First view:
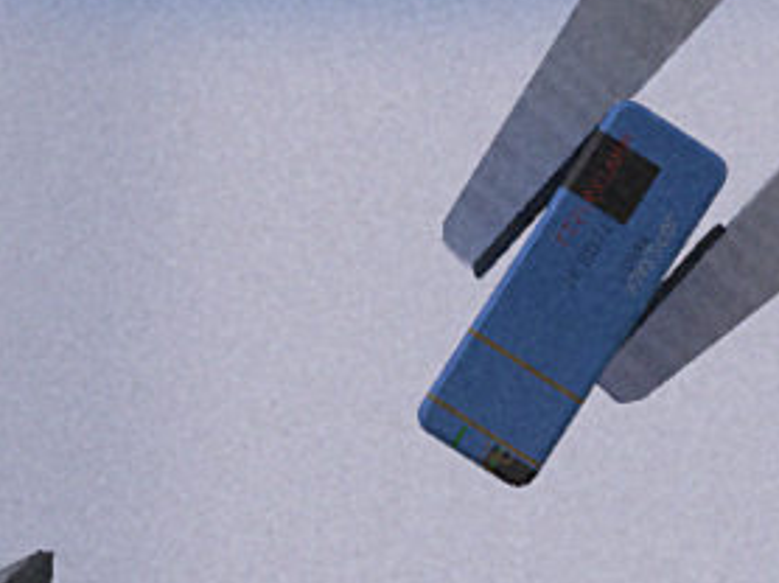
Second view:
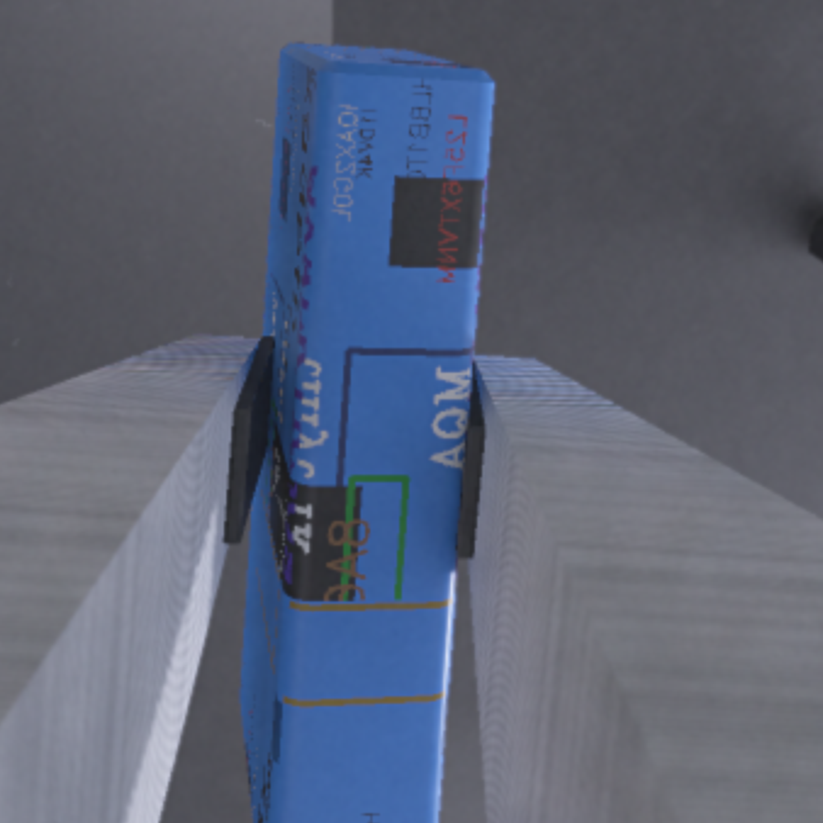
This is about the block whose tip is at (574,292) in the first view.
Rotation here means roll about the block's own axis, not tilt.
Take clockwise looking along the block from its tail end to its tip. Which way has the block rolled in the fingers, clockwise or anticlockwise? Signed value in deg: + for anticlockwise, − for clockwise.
-9

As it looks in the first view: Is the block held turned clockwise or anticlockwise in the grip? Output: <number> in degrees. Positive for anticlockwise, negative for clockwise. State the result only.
9

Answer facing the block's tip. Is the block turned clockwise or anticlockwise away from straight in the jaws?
anticlockwise

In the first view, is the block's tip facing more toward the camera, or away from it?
toward

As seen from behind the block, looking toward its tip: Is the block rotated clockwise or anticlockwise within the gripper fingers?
clockwise
